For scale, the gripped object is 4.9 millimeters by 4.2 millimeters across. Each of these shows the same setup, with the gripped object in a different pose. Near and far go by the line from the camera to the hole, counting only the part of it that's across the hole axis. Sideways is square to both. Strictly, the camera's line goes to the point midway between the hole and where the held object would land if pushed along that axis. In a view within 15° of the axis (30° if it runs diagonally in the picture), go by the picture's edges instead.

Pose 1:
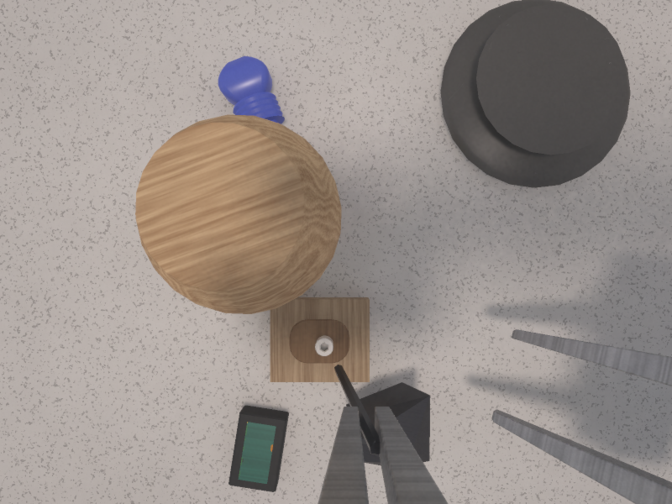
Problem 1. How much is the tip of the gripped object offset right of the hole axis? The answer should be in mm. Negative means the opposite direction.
9.3

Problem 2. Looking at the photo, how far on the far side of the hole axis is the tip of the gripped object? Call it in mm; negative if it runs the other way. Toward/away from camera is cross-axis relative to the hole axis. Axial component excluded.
3.2

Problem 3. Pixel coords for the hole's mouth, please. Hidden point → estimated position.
(324, 347)

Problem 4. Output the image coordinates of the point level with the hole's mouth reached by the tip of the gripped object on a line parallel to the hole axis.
(338, 354)

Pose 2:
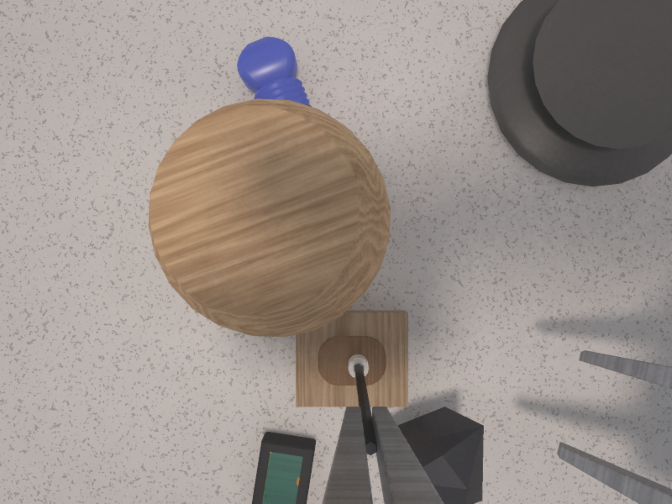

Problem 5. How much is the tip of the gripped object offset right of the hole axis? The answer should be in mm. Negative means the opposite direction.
0.0

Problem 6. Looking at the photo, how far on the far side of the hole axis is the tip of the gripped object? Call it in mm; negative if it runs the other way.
0.0

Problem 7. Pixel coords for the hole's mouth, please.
(358, 368)

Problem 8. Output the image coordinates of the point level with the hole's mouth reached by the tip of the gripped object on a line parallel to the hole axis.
(358, 368)

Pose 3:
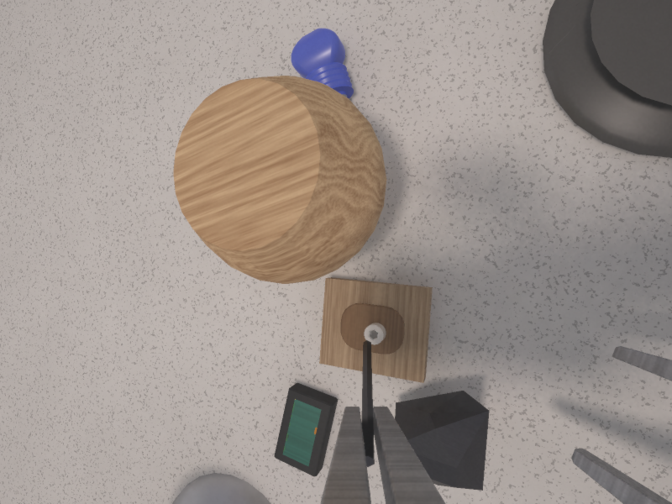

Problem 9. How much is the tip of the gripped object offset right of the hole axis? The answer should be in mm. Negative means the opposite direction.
-0.7

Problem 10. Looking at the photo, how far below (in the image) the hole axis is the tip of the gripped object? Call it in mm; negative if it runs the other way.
2.9

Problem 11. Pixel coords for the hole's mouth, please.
(373, 334)

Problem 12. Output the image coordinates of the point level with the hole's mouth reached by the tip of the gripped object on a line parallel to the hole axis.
(372, 340)

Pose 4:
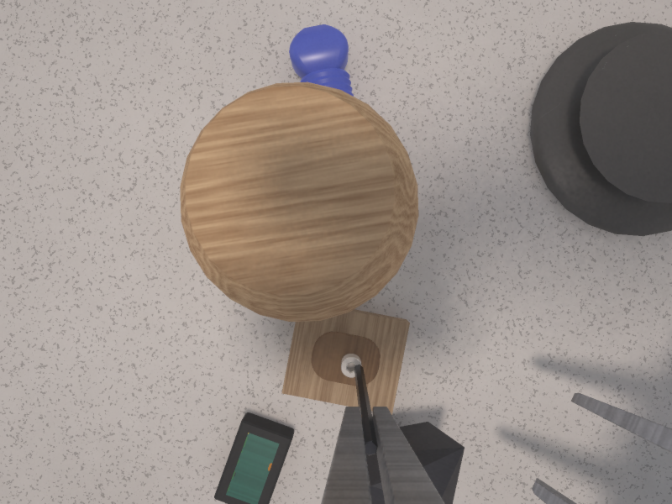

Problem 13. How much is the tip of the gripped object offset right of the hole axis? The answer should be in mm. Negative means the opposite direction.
3.7

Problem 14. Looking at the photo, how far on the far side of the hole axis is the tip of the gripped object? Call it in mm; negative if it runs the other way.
0.9

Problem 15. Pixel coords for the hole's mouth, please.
(351, 367)

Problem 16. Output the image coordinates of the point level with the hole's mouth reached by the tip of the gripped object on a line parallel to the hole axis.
(358, 368)

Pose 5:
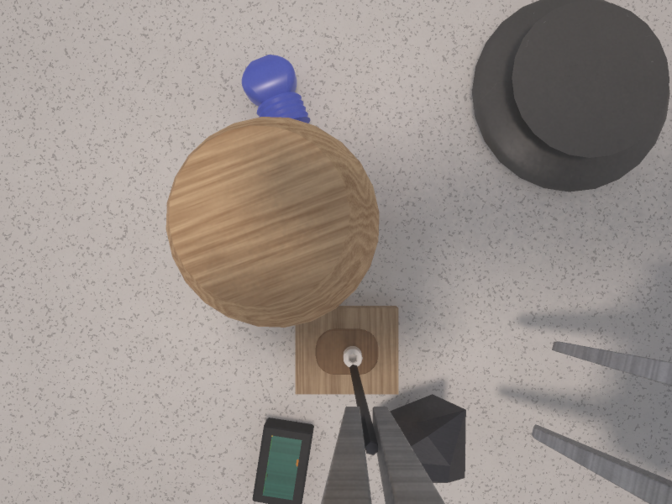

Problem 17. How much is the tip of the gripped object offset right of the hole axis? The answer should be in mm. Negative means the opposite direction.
-0.1

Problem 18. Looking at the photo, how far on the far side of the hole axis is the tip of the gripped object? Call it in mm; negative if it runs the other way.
0.1

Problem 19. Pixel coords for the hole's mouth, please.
(352, 358)

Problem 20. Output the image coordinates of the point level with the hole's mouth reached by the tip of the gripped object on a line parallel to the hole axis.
(352, 358)

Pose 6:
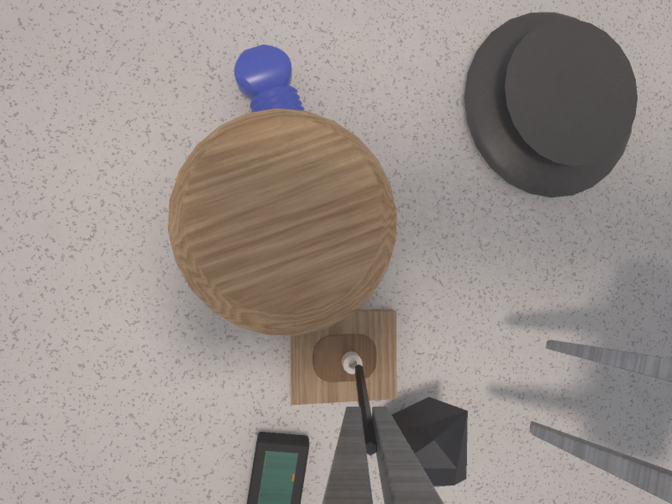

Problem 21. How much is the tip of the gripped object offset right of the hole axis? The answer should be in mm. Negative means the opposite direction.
1.5

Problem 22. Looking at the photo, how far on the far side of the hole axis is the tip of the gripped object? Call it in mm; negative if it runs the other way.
-0.5

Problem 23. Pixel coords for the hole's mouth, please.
(353, 364)

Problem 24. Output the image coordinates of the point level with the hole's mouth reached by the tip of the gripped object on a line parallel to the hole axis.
(354, 362)

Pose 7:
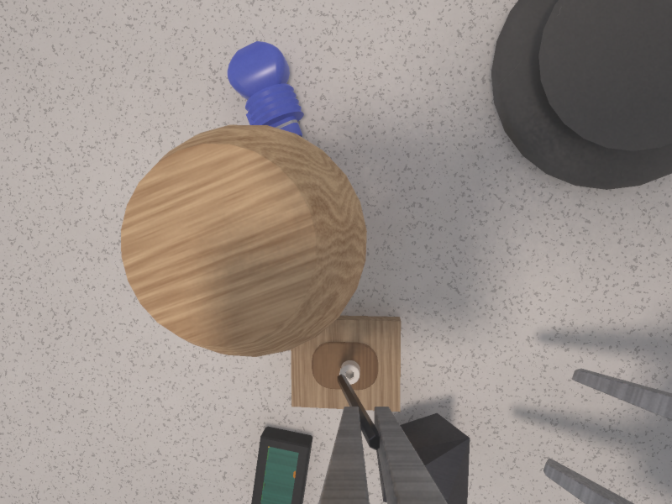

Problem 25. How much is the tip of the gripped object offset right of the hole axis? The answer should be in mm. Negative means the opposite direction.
-3.9

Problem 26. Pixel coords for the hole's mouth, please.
(349, 374)

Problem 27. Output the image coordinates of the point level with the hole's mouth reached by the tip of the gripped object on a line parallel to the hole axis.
(342, 373)

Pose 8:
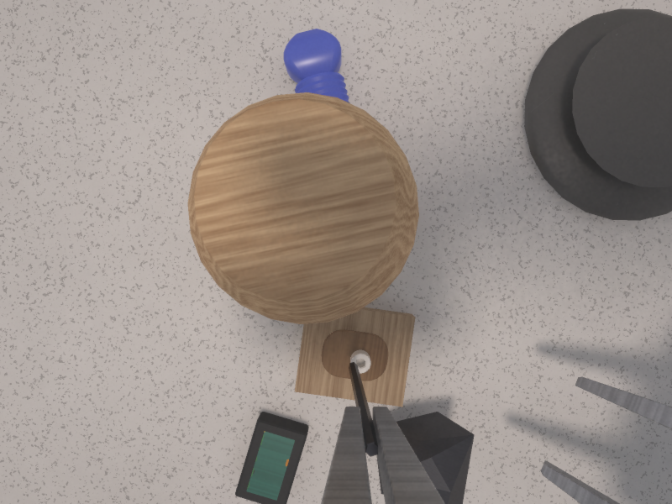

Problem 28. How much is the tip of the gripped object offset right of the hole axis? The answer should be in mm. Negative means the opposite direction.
-4.5

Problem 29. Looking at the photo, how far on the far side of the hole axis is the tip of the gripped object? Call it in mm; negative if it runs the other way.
-1.2

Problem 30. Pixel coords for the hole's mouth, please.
(360, 363)

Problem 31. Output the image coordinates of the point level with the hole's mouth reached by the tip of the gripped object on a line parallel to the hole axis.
(352, 362)
